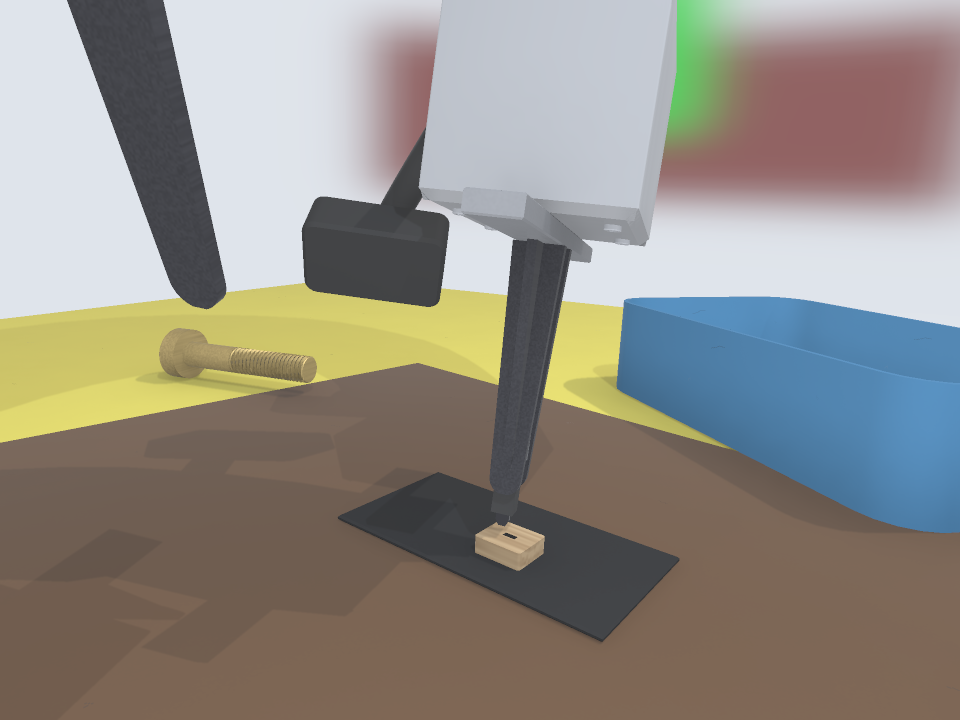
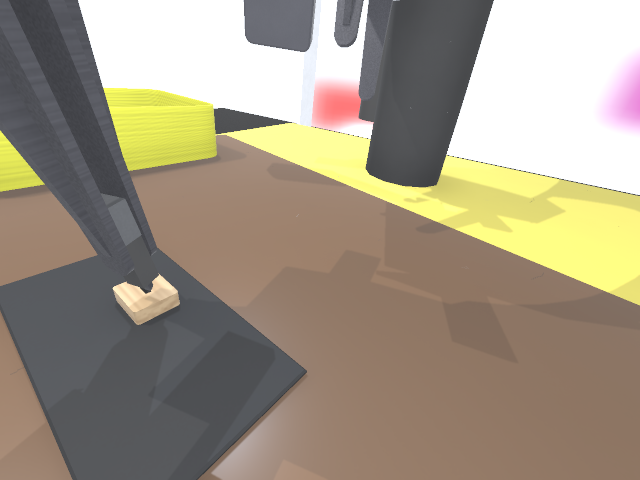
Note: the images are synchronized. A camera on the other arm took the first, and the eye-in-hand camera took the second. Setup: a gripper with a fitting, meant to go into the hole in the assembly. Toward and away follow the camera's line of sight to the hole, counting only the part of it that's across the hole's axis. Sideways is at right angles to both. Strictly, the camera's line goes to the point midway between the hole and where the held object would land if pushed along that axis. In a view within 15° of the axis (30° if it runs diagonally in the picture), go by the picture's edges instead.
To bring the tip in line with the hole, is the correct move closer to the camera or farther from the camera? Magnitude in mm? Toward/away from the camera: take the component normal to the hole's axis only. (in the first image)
2.1 mm closer

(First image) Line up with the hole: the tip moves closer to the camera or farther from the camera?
Closer

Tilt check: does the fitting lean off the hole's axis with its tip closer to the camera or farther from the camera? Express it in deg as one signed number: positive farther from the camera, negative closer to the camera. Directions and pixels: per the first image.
-7

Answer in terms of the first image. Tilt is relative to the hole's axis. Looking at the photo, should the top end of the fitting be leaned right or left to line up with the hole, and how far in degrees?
Left, 5°

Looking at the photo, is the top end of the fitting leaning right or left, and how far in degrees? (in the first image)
Right, 5°

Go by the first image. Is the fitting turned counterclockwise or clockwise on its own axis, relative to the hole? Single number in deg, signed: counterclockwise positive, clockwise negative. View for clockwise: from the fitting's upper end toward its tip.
20

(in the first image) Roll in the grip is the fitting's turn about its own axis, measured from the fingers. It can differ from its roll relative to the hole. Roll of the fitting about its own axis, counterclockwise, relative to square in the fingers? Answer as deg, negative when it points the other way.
0
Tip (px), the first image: [501, 525]
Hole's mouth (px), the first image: [510, 535]
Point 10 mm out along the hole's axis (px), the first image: [511, 507]
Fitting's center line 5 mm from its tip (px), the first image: [503, 510]
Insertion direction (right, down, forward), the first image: [-0.04, 0.97, 0.23]
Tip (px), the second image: [148, 289]
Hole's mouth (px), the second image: [145, 289]
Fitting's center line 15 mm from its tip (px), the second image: [131, 256]
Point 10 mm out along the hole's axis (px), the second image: [139, 267]
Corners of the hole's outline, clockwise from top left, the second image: [139, 287], [145, 285], [151, 291], [145, 294]
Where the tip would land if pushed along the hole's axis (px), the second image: [149, 294]
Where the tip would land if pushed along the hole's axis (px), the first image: [501, 532]

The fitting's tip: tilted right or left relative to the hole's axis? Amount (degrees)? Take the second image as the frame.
9 degrees right
